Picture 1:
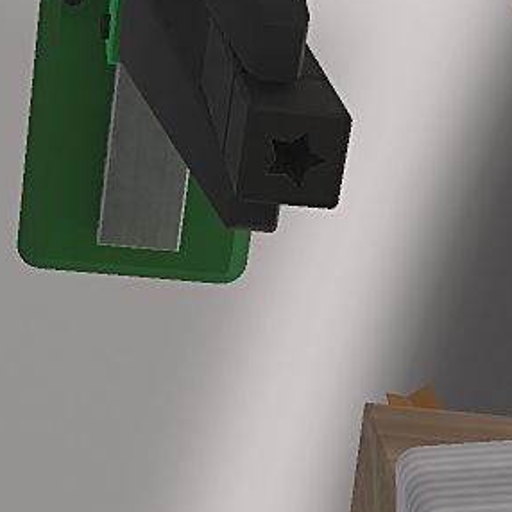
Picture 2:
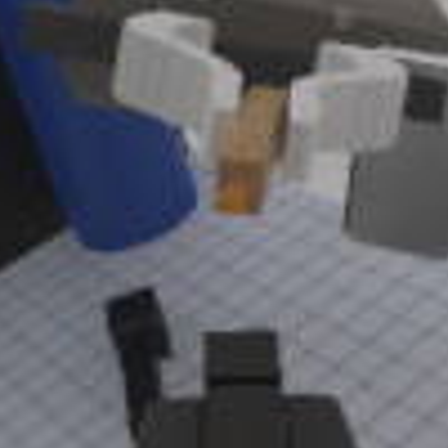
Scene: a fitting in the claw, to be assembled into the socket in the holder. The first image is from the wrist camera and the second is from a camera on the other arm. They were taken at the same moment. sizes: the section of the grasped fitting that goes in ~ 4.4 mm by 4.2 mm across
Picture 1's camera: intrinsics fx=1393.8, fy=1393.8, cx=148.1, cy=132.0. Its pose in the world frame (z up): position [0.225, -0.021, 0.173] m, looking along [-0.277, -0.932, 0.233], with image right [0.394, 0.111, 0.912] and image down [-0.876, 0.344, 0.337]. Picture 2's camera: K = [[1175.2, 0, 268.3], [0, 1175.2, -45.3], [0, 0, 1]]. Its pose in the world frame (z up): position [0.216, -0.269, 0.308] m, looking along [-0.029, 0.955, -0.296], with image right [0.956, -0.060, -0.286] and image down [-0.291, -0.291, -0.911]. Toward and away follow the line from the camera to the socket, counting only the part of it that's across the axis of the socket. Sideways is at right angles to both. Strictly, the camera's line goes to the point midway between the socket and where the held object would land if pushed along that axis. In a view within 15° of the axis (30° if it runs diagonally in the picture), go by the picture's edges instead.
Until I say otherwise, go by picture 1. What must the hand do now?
Swing the fitting's back end 10° away from the camera, pivoting on its leading end. Move the fitting 1.3 mm toward the camera. Then push it straight in.
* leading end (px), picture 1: [411, 414]
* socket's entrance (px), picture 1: [294, 159]
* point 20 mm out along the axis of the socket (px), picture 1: [332, 245]
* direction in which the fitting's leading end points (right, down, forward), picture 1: [0.01, -0.17, 0.99]
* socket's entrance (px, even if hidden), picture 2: [241, 362]
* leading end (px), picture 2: [230, 207]
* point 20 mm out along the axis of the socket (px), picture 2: [239, 284]
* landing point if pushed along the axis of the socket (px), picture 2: [234, 356]
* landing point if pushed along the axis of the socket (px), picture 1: [302, 170]
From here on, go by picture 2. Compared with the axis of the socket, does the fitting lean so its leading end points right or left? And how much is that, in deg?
left, 8°
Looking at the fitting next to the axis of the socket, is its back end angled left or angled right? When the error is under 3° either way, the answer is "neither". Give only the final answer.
right
